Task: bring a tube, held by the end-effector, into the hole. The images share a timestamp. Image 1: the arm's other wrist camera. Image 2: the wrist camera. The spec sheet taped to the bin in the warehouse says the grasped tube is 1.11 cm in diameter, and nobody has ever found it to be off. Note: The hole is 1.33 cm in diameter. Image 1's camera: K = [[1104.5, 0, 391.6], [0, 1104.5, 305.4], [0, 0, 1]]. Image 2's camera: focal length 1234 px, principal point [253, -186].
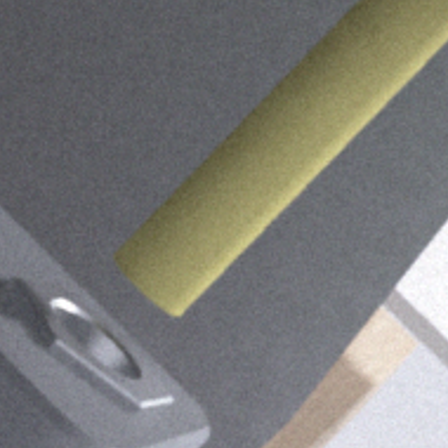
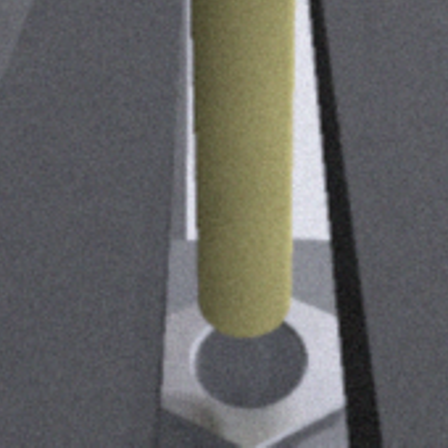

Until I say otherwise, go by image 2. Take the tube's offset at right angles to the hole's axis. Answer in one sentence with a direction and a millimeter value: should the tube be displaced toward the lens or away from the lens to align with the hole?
It should be displaced 0.7 mm toward the lens.

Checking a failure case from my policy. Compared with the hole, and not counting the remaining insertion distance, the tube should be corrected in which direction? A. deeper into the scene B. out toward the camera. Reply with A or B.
B
